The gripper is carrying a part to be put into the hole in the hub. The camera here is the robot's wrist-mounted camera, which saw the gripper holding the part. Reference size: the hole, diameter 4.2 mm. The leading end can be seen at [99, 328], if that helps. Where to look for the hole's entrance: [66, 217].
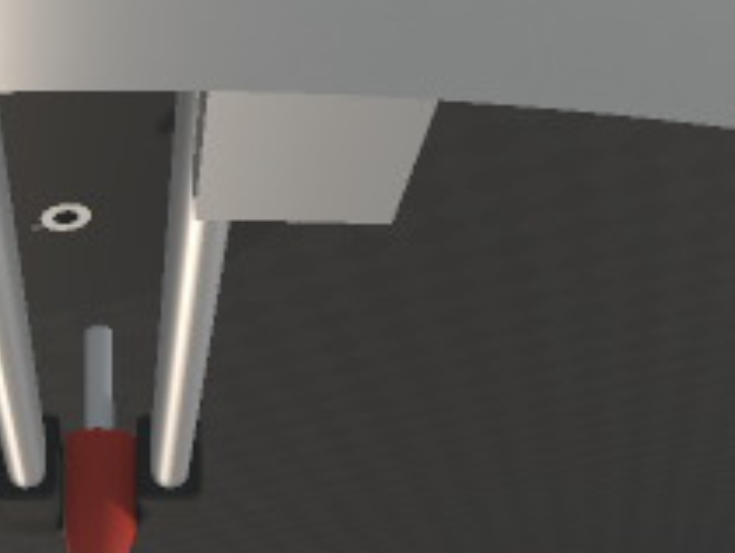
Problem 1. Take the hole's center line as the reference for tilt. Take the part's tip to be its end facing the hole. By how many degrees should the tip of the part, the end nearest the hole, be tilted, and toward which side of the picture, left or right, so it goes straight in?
6° to the left
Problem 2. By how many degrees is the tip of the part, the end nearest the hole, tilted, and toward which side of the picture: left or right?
6° to the right
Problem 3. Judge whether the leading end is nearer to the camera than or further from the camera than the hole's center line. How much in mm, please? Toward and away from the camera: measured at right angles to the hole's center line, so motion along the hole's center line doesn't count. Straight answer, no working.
nearer, 0.2 mm
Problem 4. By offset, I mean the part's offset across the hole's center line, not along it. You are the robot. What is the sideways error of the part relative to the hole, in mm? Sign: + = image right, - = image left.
+2.9 mm
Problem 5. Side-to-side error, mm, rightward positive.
2.9 mm
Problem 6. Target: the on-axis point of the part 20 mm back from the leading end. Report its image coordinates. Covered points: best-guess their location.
[99, 453]
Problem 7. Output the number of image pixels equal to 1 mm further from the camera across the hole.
3.3
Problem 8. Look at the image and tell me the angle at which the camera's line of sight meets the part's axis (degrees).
64°
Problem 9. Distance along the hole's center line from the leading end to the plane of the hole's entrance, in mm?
20.1 mm
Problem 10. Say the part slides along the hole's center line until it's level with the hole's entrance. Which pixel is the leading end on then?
[84, 214]
